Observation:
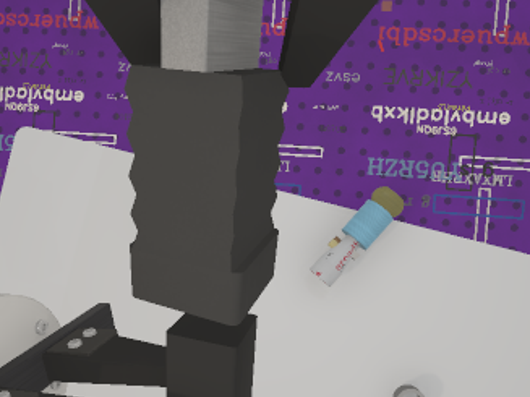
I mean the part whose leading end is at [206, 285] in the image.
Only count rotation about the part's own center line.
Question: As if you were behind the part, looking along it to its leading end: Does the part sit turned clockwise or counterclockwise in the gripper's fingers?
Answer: Clockwise
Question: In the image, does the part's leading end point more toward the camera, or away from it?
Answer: Away
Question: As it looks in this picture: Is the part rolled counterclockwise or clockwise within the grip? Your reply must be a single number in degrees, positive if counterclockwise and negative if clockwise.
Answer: -23
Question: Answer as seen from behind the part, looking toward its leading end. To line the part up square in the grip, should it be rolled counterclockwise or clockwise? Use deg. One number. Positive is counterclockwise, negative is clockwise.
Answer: 23
